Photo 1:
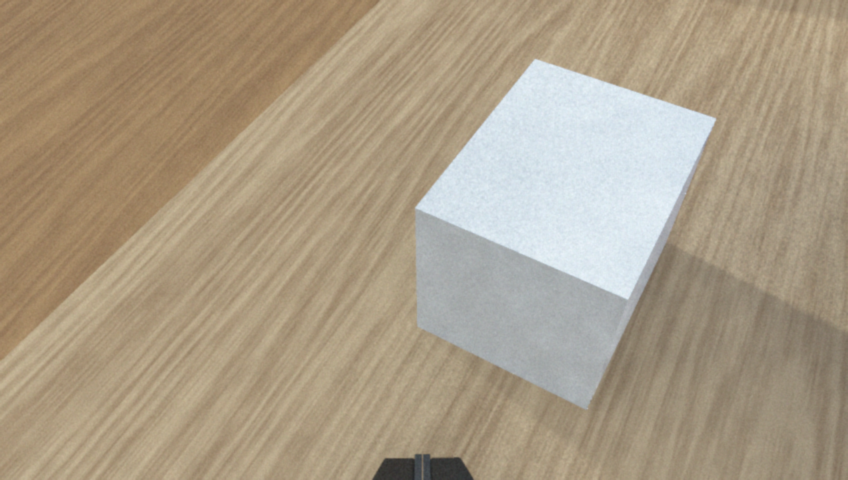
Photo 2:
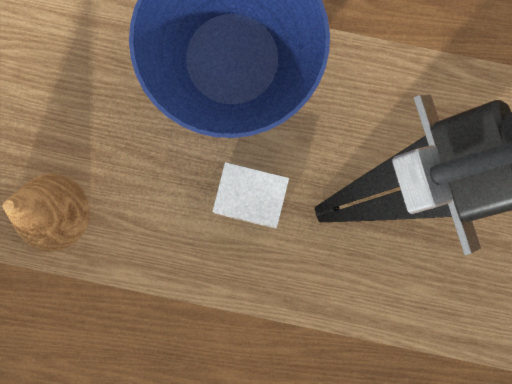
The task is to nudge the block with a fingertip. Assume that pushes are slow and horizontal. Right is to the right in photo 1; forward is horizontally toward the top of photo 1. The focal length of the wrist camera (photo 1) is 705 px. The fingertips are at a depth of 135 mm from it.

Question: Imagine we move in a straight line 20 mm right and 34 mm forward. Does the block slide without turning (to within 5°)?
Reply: Yes.

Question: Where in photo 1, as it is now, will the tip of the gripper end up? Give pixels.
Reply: [511, 327]

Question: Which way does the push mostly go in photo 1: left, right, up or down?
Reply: up

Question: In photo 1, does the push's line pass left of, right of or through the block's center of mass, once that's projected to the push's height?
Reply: Through it

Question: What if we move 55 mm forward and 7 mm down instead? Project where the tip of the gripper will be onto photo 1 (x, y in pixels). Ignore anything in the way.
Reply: [423, 274]
